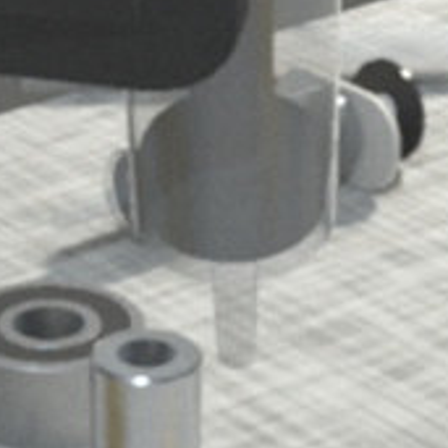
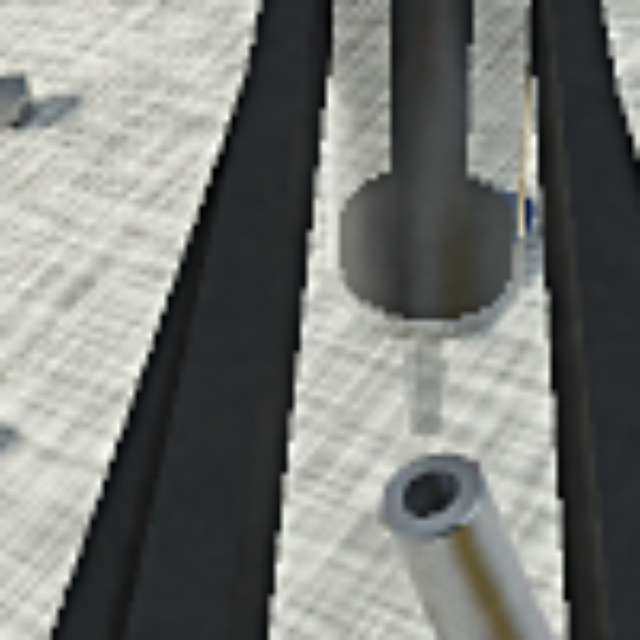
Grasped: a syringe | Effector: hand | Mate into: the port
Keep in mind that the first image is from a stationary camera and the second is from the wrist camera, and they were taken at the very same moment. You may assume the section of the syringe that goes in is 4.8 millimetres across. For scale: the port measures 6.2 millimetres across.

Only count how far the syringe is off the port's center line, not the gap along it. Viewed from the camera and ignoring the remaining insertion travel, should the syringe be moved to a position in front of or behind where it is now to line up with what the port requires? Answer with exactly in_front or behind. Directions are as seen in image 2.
in_front
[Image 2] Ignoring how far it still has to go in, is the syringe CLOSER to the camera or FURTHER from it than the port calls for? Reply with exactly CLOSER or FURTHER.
FURTHER
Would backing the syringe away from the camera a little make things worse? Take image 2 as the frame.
Yes
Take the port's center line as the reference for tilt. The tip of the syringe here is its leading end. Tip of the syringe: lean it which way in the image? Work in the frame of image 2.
Right
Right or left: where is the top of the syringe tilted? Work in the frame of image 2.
right
